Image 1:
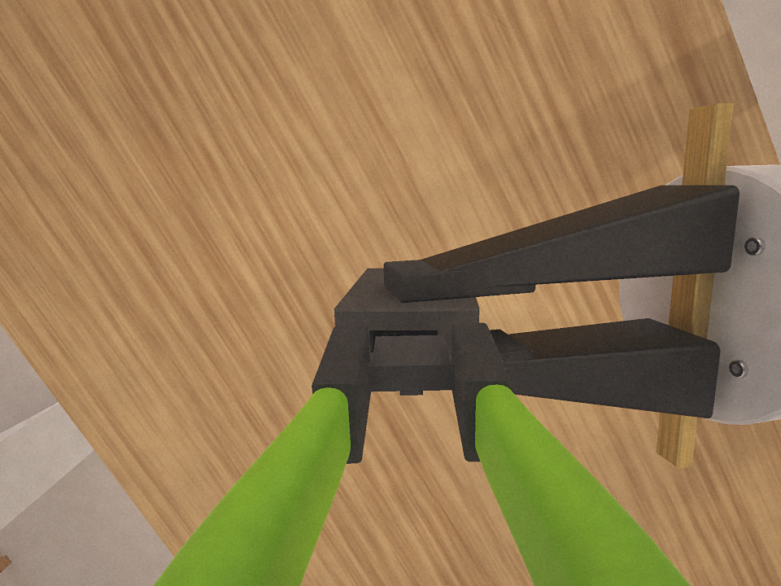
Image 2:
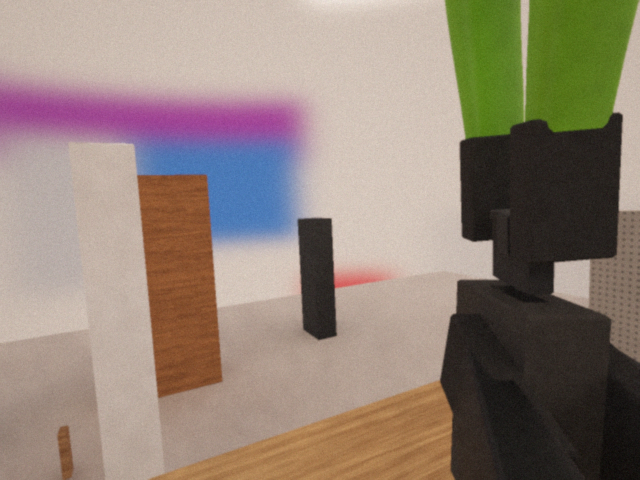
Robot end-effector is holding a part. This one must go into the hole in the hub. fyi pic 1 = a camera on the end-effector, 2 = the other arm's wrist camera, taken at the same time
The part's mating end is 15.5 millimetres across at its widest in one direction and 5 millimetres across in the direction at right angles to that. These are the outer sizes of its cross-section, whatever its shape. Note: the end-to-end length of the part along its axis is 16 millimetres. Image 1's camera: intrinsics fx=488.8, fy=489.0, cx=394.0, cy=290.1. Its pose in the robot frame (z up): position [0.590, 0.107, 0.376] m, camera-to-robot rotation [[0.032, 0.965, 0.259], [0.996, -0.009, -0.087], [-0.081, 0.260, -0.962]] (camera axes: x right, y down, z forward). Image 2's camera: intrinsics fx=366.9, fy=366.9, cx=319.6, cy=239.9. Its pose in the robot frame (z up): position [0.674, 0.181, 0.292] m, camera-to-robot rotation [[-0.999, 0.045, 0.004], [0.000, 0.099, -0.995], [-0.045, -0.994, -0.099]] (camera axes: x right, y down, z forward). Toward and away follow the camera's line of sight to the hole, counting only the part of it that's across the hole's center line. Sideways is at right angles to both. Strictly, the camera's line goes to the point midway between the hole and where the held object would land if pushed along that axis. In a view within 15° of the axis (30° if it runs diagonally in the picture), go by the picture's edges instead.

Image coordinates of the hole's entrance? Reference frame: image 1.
(403, 341)
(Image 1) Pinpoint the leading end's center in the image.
(410, 345)
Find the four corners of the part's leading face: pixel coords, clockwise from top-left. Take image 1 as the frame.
(375, 335), (444, 334), (444, 354), (376, 356)
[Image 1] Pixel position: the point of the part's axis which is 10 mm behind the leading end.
(410, 364)
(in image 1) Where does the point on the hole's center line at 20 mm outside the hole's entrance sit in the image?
(396, 374)
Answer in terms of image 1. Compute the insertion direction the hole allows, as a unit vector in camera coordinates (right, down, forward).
[0.09, -0.22, 0.97]
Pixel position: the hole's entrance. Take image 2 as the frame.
(516, 293)
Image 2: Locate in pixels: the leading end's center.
(520, 284)
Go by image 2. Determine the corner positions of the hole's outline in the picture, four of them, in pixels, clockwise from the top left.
(488, 285), (510, 285), (550, 302), (523, 302)
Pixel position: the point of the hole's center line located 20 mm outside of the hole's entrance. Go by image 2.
(520, 204)
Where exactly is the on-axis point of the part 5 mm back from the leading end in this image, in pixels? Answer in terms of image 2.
(520, 262)
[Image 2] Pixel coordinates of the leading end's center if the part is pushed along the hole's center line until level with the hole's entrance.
(519, 294)
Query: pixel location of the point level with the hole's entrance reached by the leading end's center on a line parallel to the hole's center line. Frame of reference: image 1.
(410, 342)
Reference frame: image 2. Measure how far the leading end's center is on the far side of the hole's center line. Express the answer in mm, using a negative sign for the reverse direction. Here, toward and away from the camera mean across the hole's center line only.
-1.5
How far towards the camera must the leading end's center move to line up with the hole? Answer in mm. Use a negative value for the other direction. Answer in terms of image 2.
-1.5
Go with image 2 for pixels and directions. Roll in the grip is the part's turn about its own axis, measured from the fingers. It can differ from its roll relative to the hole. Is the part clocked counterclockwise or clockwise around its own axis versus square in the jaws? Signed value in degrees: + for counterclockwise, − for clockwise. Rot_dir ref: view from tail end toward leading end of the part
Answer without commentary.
0
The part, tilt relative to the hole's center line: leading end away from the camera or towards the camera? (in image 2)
Away
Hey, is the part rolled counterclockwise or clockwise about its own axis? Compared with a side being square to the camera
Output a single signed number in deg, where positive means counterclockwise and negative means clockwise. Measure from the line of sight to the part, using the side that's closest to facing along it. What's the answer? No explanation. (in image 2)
28
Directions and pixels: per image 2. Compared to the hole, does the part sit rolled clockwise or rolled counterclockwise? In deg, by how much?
0 deg
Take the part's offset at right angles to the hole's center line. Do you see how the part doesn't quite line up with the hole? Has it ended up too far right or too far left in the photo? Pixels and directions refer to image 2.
It's ended up too far right.
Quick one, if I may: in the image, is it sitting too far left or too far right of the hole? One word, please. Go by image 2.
right
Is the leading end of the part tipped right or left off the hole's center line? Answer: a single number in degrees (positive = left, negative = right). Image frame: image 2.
-2
